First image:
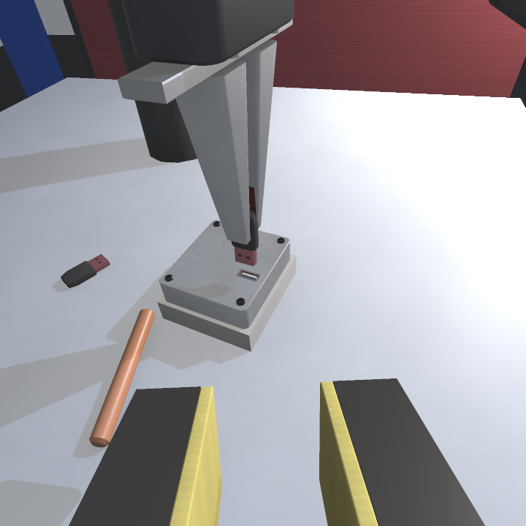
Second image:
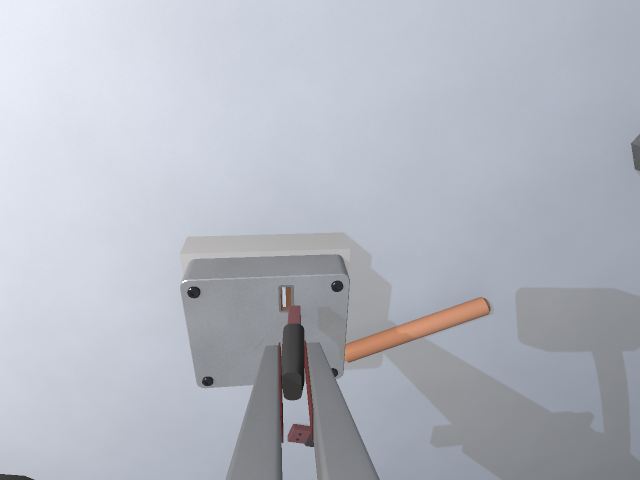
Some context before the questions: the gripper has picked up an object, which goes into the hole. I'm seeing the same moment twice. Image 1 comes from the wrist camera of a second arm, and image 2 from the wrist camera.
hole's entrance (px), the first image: (248, 275)
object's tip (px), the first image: (246, 261)
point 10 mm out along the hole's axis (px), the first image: (247, 263)
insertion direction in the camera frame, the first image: [0.05, 0.73, 0.68]
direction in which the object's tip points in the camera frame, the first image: [0.02, 0.77, 0.63]
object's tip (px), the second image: (295, 317)
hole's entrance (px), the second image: (286, 298)
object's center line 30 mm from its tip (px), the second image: (292, 378)
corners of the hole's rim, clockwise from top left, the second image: (280, 287), (291, 286), (292, 310), (281, 310)
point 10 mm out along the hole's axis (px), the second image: (287, 313)
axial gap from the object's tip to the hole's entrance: 1.4 cm
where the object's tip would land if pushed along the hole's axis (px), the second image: (293, 296)
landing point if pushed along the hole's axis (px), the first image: (248, 279)
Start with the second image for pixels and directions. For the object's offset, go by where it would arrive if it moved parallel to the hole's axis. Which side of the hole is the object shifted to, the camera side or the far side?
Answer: The camera side, 1 mm.
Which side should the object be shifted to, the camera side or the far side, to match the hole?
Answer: The far side, 1 mm.
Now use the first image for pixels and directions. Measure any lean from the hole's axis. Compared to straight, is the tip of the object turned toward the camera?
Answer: Yes
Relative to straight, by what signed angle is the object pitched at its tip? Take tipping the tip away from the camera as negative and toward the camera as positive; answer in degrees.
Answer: +4°
